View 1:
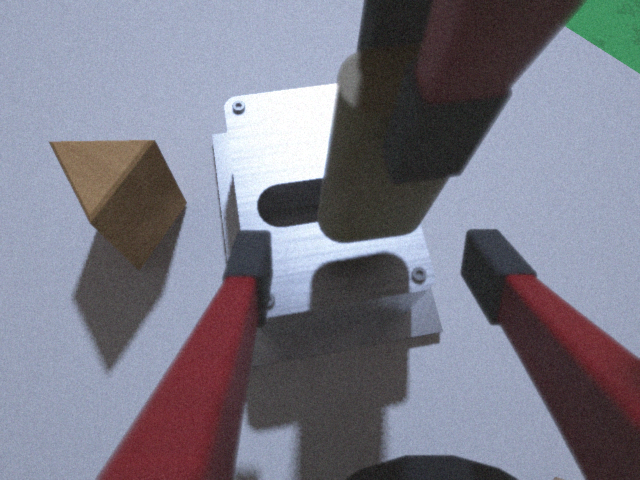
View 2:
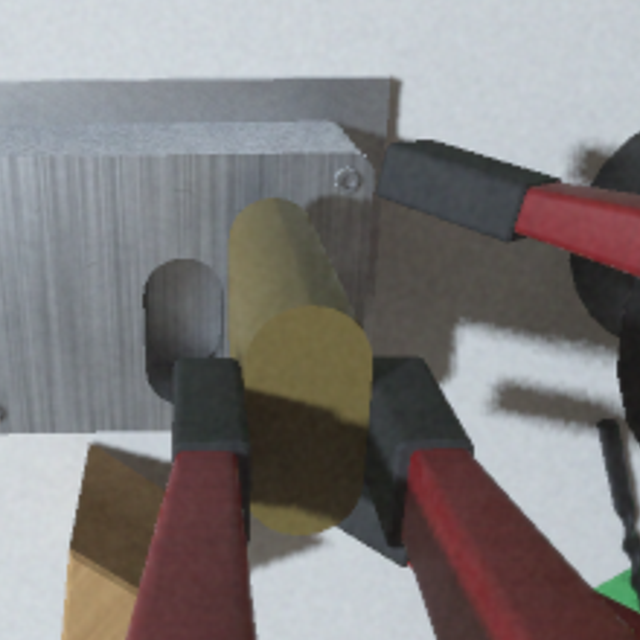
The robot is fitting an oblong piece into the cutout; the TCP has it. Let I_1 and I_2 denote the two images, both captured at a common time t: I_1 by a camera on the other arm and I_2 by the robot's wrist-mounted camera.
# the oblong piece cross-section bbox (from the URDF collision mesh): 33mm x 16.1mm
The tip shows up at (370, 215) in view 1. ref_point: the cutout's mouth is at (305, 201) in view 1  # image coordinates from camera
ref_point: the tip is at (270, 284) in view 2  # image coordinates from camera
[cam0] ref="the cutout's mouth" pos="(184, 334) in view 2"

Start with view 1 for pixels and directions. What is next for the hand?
Move the oblong piece 21.9 mm left and 10.0 mm away from the camera. Then guide it straight in.
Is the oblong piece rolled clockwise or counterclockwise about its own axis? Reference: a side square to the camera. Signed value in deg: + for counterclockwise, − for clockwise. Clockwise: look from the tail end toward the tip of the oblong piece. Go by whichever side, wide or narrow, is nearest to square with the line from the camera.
31
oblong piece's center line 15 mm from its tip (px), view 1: (379, 192)
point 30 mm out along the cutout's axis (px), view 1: (305, 156)
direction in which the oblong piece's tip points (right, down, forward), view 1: [-0.07, 0.38, 0.92]
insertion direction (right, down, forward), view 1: [-0.04, 0.37, 0.93]
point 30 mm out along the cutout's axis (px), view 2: (184, 395)
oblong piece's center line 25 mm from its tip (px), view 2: (281, 329)
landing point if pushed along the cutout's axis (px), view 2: (263, 255)
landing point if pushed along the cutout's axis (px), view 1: (363, 237)
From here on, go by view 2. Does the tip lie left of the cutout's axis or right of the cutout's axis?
right
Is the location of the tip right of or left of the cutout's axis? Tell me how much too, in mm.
18.4 mm right
